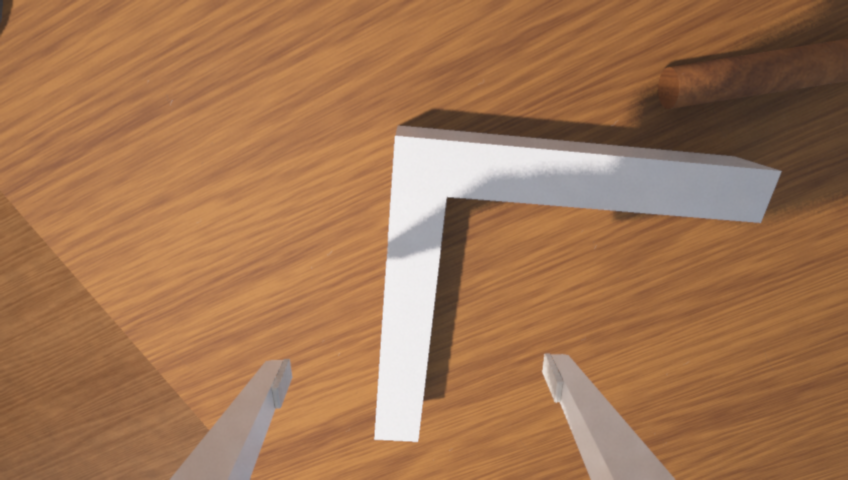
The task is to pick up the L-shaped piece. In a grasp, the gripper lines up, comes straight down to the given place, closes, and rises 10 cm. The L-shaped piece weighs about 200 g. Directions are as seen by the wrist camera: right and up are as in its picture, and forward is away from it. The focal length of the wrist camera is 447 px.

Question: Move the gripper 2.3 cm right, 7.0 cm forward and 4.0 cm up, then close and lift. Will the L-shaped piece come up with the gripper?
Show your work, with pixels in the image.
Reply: Open fingertips: (380, 245) and (552, 242)
Their height above the table: 1.6 cm
Way in: clear.
The fingers overlap it by 1.4 cm from their tips.
Width at the pads: 2.4 cm
Once gripped, the pads press on it about 5° from head-on.
Weight: about 200 g
Center of mass: (492, 242), 3.8 cm horizontally from the middle of where it's gripped
The pads can hold that.
Answer: Yes.

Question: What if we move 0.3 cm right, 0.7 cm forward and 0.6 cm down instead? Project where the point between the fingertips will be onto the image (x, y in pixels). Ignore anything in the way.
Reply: (426, 377)

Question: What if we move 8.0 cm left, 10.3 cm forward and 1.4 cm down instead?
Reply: (278, 338)

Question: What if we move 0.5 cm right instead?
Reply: (433, 364)

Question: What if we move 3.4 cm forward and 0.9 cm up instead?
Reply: (420, 320)

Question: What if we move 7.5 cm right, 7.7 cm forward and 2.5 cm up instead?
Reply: (568, 273)

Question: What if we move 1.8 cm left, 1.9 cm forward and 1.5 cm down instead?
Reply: (370, 390)
